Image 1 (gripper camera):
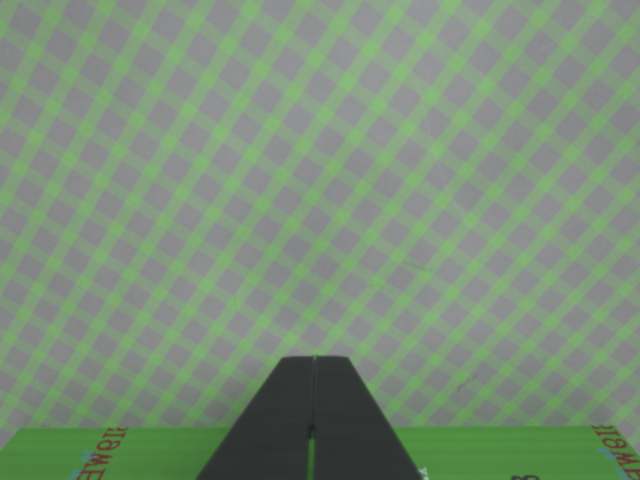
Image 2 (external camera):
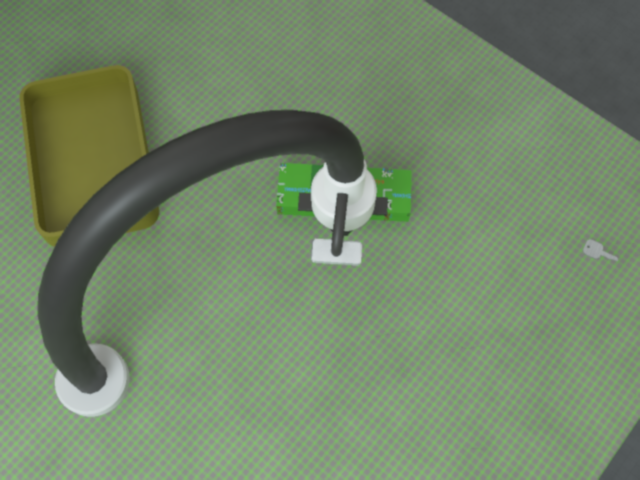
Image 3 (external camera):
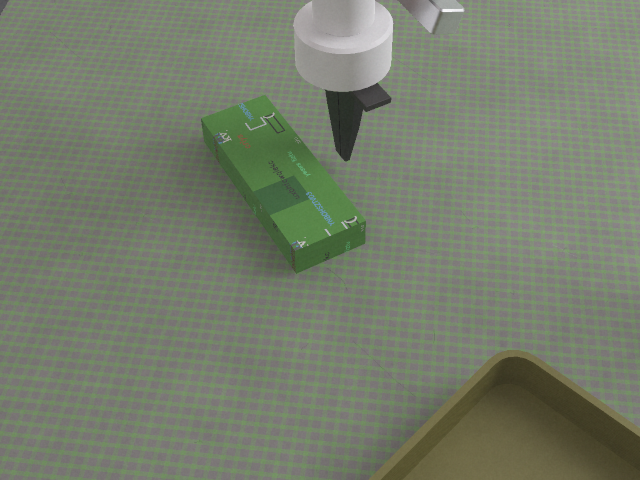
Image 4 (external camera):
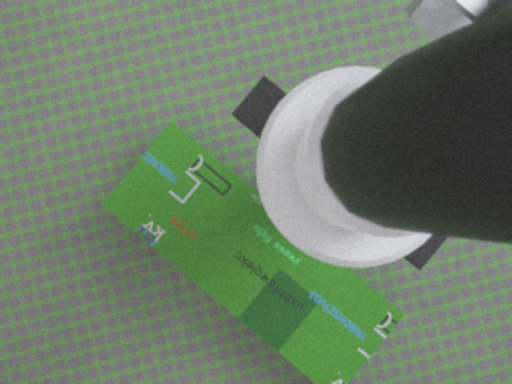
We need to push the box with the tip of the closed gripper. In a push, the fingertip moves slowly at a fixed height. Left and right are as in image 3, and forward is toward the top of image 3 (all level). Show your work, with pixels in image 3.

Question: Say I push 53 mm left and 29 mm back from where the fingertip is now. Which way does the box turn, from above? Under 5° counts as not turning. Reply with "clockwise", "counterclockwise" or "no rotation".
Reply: Center of mass: (279, 178)
Path: (342, 156) to (282, 180)
Looking along the push, its line passes 1 mm left of the center of mass.
That leaves almost no lever to turn it.
Answer: no rotation
